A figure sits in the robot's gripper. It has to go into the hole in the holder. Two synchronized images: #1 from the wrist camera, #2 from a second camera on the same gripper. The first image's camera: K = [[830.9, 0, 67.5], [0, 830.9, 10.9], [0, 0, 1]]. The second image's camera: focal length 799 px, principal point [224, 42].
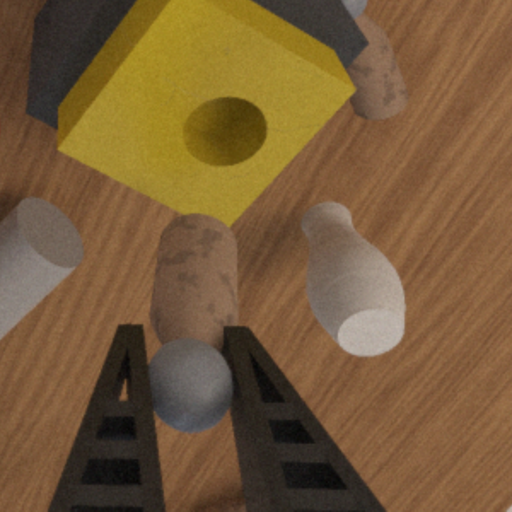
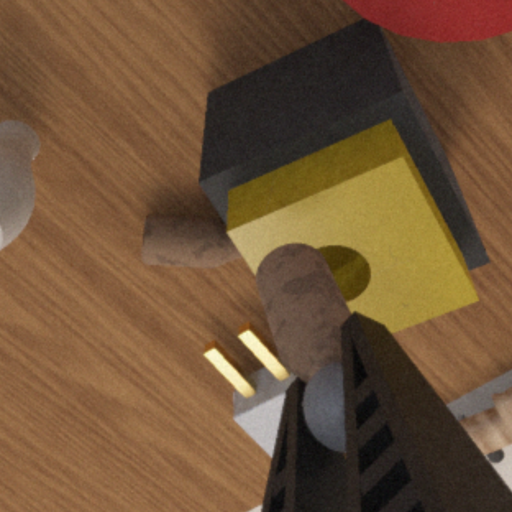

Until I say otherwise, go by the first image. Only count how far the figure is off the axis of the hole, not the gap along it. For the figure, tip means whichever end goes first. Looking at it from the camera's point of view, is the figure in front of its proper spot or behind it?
behind
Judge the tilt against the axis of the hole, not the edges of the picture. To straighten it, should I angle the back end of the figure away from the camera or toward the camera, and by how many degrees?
Away from the camera, 9 degrees
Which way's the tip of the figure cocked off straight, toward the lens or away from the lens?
Away
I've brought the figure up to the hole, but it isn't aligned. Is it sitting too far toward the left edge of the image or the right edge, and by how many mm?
The left edge, 8.8 mm
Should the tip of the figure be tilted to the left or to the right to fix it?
The tip should be tilted to the left.
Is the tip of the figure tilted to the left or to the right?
The tip is tilted to the right.
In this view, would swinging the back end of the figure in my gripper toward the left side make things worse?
Yes
